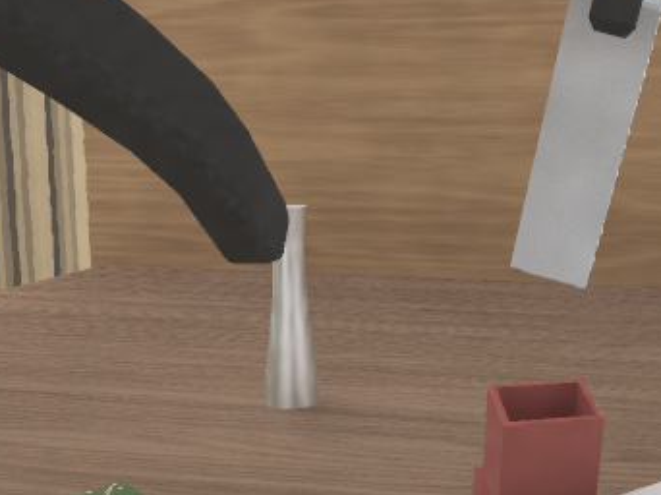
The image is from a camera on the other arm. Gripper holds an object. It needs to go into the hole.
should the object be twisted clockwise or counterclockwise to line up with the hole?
counterclockwise
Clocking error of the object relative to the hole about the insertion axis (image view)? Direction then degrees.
CW 24 deg
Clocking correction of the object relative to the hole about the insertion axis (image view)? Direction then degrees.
CCW 24 deg
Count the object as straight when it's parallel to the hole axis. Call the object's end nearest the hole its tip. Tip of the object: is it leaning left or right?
Left.
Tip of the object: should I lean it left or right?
Right.
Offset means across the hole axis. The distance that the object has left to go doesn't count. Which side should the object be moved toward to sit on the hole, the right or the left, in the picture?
right
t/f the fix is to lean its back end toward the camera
false
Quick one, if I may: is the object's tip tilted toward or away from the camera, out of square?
Away
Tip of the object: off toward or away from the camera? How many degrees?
Away, 7°
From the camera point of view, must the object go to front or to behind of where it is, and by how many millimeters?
To front, 9.6 mm
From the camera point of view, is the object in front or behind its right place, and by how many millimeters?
Behind, 9.6 mm
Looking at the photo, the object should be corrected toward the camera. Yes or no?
Yes
